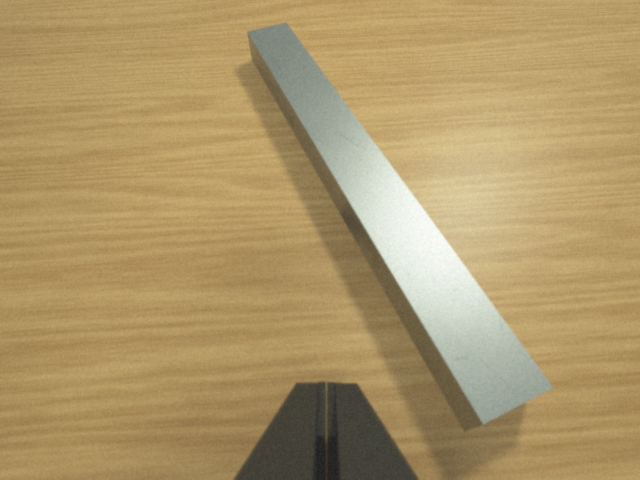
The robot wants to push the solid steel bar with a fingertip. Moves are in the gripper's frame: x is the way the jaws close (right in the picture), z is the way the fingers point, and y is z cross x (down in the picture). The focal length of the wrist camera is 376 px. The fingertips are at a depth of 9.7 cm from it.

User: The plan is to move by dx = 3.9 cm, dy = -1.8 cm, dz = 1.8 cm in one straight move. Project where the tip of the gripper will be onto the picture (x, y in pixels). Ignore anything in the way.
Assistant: (461, 313)

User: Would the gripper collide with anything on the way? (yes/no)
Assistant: yes
